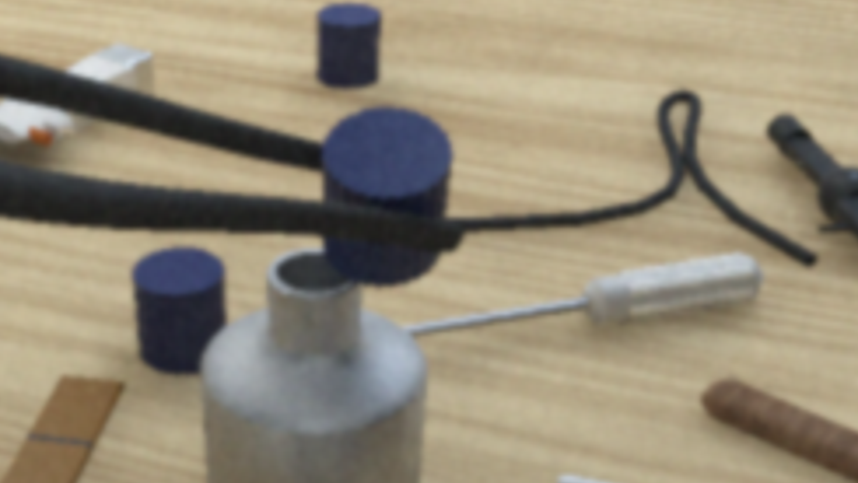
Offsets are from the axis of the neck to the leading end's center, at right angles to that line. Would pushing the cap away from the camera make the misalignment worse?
Yes
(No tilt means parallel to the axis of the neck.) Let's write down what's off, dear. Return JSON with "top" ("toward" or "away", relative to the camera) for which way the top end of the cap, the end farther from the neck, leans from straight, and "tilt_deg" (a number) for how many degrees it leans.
{"top": "toward", "tilt_deg": 18}
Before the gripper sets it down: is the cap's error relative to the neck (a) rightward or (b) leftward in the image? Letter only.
a
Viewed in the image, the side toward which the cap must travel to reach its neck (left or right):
Left
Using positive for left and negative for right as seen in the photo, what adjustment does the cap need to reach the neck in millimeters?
+13.5 mm
